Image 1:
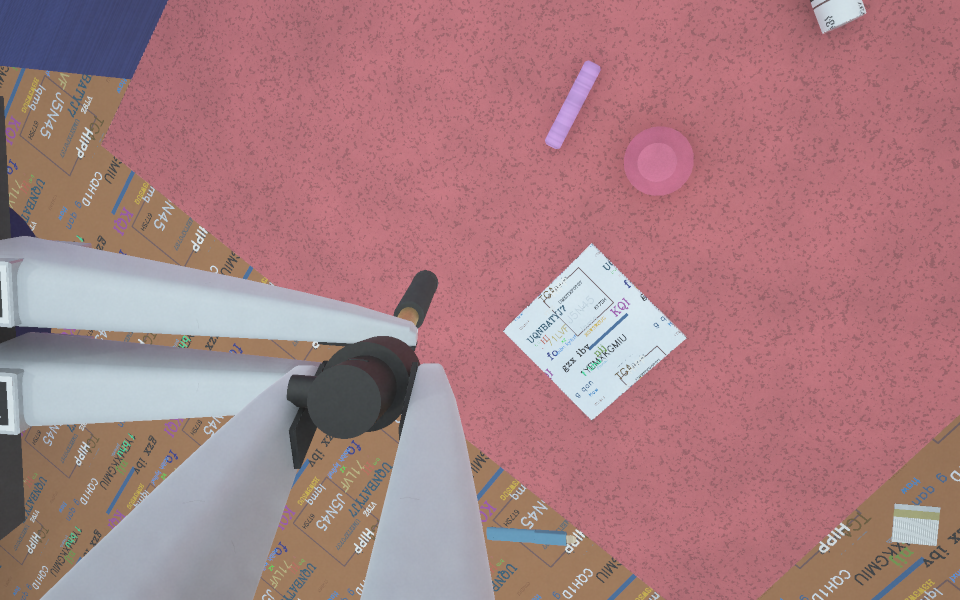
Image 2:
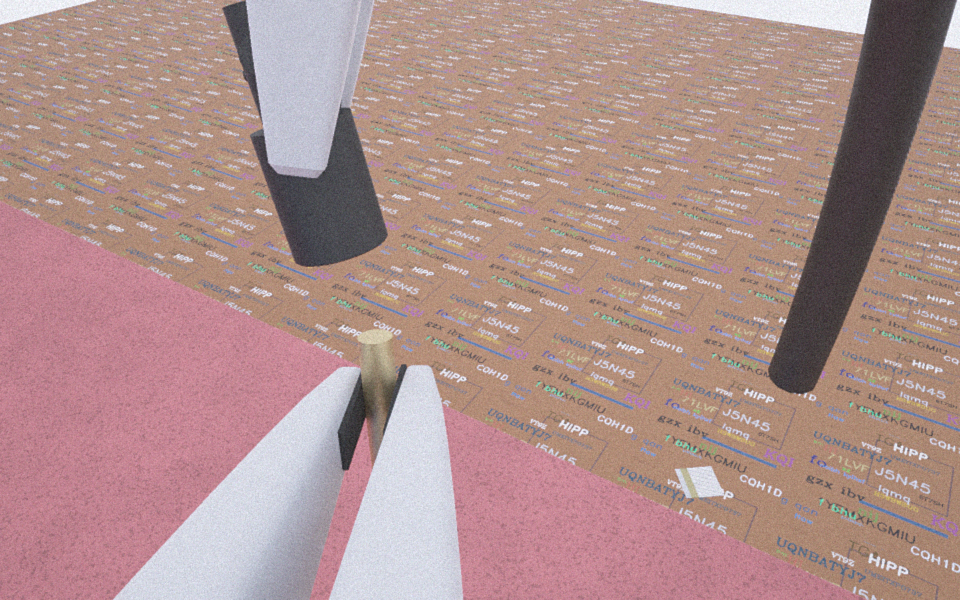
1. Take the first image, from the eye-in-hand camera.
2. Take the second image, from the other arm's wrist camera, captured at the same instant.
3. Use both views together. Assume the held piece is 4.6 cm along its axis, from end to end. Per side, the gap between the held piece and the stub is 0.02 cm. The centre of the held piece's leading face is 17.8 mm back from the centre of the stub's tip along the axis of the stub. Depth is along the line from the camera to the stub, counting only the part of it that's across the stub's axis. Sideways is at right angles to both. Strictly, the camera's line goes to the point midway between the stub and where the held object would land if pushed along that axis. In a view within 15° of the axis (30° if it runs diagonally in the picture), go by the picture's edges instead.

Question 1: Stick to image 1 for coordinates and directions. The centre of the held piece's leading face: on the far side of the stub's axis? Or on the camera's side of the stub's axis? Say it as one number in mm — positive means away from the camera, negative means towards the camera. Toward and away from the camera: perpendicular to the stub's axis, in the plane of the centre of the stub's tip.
-6

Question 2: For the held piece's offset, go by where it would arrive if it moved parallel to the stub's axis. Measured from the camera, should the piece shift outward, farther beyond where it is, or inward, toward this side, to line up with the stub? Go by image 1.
Outward

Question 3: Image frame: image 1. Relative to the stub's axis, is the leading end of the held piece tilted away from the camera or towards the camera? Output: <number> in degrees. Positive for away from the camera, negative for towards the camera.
9.9

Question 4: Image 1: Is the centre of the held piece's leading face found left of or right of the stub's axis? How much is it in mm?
1 mm right

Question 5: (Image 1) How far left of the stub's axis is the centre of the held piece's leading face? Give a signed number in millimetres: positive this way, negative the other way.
-1

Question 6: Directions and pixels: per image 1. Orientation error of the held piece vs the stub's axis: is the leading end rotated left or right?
right

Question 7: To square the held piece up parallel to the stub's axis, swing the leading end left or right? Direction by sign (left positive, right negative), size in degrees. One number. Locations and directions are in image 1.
5.2

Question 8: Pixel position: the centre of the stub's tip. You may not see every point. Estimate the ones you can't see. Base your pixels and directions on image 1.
(381, 372)

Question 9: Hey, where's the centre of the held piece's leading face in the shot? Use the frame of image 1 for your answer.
(383, 374)

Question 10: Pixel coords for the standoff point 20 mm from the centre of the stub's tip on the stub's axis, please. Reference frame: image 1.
(369, 397)

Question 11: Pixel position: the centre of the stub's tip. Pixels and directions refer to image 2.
(374, 336)

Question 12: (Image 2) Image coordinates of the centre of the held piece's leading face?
(341, 248)

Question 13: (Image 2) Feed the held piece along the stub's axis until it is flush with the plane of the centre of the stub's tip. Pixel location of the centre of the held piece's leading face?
(351, 331)

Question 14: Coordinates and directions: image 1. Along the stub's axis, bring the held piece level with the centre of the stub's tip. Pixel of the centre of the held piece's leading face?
(392, 354)
